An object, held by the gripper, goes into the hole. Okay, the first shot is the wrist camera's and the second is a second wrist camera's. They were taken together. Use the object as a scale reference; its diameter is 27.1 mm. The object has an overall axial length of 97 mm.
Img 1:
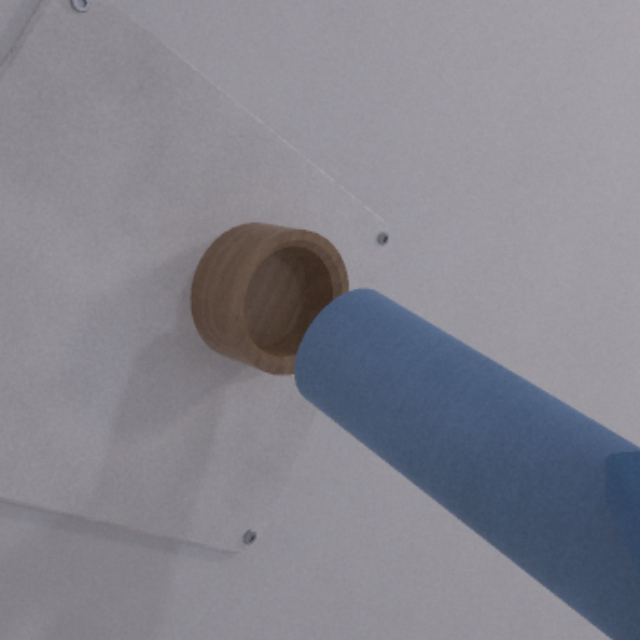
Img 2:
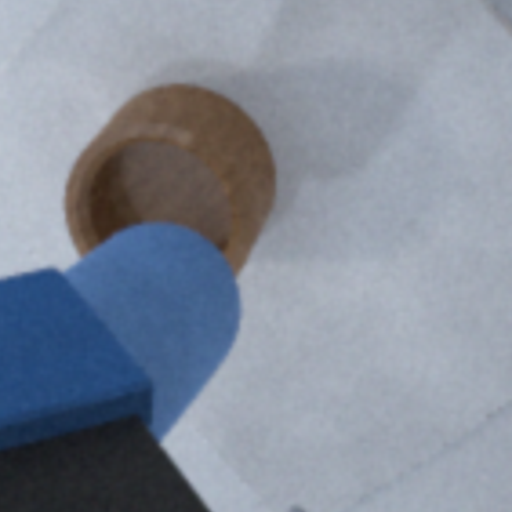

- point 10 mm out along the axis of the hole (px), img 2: x=138, y=245
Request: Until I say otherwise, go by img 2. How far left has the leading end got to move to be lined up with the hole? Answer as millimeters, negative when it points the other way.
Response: 8.8
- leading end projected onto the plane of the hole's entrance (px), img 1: x=261, y=320
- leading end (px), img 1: x=345, y=346
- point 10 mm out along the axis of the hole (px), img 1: x=321, y=310
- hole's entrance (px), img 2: x=156, y=218
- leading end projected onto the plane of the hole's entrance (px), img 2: x=211, y=221
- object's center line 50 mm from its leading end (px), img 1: x=537, y=478
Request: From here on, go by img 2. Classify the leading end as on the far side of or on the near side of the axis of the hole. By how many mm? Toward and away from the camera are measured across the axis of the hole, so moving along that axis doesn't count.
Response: near side, 5.8 mm
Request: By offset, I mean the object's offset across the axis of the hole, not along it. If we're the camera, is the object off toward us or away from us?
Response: toward us
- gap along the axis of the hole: 29.8 mm
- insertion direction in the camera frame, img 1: [-0.72, -0.13, 0.68]
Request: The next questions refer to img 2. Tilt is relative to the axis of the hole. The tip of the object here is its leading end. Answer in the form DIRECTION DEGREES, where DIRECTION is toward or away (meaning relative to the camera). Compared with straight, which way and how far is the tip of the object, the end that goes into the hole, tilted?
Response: away 14
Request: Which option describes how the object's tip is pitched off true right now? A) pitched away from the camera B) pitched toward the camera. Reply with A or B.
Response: A
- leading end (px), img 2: x=158, y=308
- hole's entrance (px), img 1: x=294, y=302
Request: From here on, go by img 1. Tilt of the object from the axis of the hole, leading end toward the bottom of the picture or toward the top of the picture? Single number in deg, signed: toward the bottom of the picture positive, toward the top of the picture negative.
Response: -14
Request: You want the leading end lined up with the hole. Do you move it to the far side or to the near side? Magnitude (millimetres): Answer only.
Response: far side, 8.5 mm
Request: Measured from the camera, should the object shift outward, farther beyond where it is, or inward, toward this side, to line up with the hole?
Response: Outward
